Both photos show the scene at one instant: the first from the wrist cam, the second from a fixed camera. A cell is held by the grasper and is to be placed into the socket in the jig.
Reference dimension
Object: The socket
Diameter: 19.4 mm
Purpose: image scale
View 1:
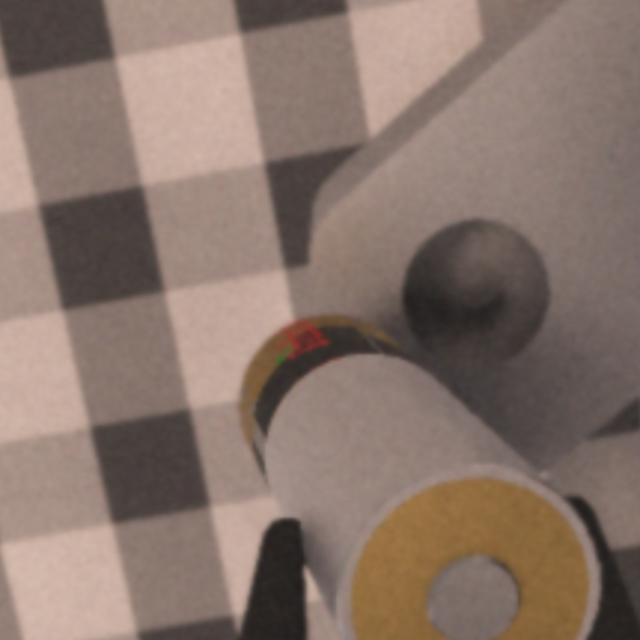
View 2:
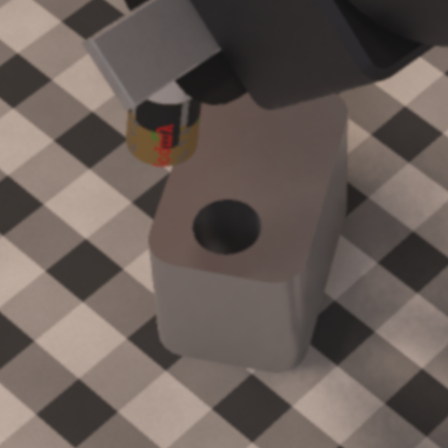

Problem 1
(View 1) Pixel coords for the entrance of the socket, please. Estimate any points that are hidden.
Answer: [475, 294]

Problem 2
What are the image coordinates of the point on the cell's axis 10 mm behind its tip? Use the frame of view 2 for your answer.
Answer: [164, 114]

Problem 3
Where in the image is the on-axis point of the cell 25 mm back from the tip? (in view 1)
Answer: [369, 460]

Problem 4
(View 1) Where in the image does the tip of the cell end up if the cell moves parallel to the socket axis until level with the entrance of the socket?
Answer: [328, 312]

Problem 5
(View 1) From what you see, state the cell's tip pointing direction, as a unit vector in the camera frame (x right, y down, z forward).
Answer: [-0.14, -0.32, 0.94]

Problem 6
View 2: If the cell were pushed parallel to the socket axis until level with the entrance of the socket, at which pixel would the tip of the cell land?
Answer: [174, 265]

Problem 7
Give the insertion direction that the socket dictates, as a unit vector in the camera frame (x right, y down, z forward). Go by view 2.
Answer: [-0.07, 0.60, 0.80]

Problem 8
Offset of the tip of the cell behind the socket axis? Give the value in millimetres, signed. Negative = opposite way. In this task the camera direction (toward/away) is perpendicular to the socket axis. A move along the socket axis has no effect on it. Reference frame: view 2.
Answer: -11.8

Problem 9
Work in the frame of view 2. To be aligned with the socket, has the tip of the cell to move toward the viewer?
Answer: No

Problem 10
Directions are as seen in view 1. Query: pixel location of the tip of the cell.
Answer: [327, 403]

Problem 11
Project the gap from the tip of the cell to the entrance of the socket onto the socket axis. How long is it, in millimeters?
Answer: 55.8 mm

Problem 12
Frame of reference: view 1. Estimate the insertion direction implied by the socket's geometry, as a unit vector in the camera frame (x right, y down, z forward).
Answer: [0.01, -0.33, 0.94]

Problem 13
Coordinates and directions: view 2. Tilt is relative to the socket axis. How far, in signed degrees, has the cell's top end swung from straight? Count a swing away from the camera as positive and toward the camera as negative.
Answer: +5°

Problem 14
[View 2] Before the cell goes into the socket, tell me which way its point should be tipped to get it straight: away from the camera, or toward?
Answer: Away

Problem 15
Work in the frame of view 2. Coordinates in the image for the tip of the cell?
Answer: [161, 141]

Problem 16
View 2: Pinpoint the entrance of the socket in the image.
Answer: [226, 226]

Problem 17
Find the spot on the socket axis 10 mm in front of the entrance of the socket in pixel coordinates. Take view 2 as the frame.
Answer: [225, 205]

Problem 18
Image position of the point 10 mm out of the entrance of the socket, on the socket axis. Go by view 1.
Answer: [482, 307]
